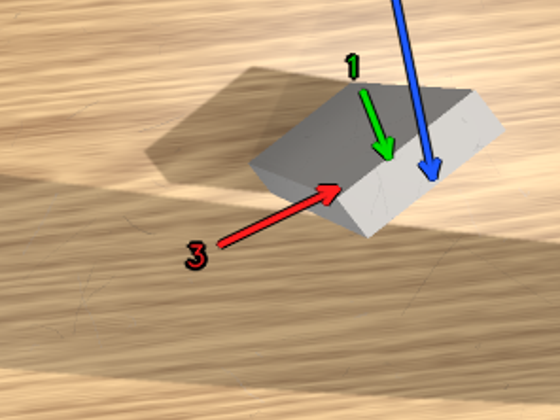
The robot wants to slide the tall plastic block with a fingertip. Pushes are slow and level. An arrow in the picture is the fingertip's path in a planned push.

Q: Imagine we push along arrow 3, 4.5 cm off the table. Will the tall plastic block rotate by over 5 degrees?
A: Yes.
